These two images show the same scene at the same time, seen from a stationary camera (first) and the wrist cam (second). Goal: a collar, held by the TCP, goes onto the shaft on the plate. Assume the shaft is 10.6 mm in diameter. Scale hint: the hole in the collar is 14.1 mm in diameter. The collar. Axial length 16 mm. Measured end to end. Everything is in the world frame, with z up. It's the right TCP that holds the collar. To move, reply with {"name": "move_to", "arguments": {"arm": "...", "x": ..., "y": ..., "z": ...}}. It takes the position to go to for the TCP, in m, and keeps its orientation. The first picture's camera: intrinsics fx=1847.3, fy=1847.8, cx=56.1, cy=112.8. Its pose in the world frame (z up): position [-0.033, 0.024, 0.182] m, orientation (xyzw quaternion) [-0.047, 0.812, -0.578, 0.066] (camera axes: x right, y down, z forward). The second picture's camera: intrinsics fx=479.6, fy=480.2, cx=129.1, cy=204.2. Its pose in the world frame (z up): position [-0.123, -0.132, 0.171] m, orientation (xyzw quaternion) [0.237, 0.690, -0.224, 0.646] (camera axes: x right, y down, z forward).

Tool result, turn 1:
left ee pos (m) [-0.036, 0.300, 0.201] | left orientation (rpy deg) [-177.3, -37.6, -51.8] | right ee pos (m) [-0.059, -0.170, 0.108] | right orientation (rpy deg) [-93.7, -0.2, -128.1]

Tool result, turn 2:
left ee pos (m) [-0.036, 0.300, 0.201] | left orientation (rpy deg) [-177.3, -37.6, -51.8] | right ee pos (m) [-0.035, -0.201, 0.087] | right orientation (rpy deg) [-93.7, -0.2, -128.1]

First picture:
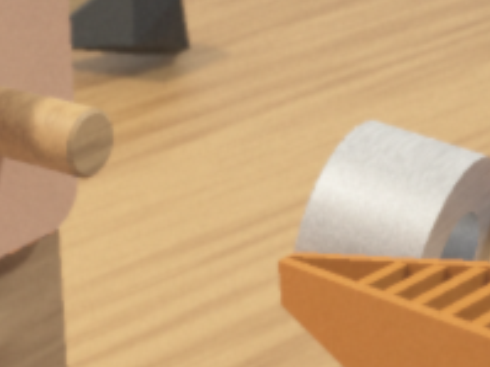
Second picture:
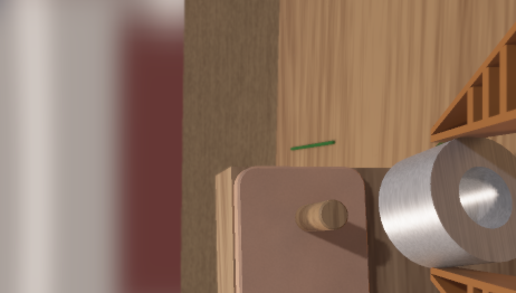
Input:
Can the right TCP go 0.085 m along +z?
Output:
{"name": "move_to", "arguments": {"arm": "right", "x": -0.035, "y": -0.201, "z": 0.172}}
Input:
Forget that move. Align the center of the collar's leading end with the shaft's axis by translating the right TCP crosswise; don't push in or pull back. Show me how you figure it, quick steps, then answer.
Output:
Now at [-0.035, -0.201, 0.087]
Move by [-0.001, -0.002, 0.002]
x: -0.035 - 0.001 = -0.036
y: -0.201 - 0.002 = -0.203
z: 0.087 + 0.002 = 0.089
Final answer: {"name": "move_to", "arguments": {"arm": "right", "x": -0.036, "y": -0.203, "z": 0.089}}
